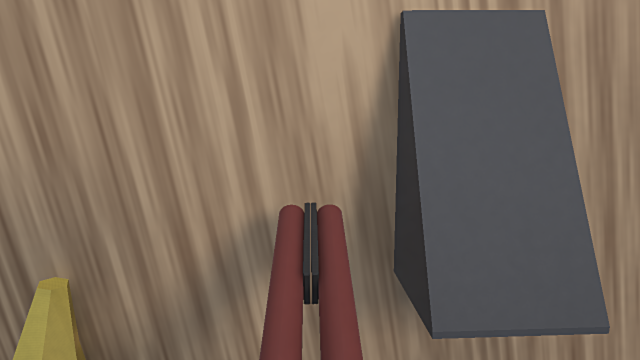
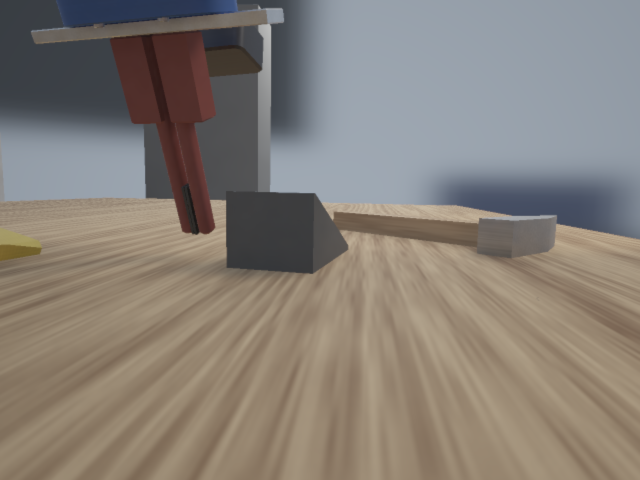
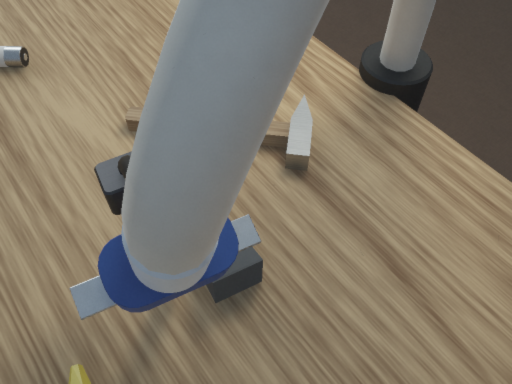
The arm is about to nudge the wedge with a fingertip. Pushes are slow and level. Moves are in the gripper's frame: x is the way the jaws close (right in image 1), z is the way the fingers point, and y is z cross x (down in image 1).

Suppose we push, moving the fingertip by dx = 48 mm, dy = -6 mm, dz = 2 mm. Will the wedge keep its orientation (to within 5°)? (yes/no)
yes

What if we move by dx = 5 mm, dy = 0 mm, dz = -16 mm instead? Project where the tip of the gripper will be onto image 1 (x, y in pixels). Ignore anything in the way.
[328, 250]
